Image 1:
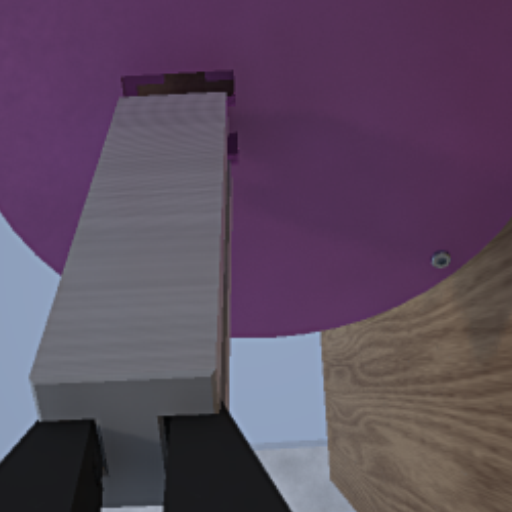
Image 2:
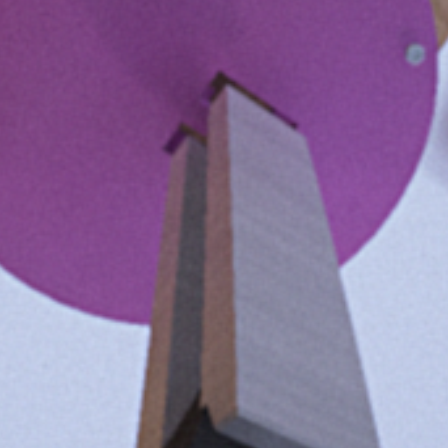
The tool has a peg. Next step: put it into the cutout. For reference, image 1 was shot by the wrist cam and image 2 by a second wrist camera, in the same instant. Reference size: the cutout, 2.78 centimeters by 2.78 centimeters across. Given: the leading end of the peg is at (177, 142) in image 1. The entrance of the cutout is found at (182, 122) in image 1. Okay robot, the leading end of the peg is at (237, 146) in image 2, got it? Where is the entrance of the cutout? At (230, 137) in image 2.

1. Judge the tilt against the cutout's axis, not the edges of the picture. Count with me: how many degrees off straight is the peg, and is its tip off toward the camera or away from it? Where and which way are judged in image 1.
8 degrees, away from the camera.
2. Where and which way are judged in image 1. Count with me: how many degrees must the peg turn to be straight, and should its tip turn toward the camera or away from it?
8 degrees, toward the camera.
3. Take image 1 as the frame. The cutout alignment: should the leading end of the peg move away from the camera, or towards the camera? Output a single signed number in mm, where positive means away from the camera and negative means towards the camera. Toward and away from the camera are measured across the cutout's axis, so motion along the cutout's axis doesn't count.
-1.0
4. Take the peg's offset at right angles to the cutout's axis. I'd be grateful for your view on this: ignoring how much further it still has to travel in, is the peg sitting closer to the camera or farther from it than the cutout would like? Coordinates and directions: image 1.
farther
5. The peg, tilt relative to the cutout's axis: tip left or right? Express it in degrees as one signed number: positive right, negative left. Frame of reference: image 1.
3
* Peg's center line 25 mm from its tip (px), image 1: (171, 187)
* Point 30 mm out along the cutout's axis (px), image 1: (180, 190)
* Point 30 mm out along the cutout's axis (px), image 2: (240, 175)
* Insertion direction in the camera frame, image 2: [-0.04, -0.34, 0.94]
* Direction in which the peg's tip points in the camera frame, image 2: [0.03, -0.47, 0.88]
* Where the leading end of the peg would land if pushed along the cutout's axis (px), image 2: (235, 136)
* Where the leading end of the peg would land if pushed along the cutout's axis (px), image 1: (178, 125)
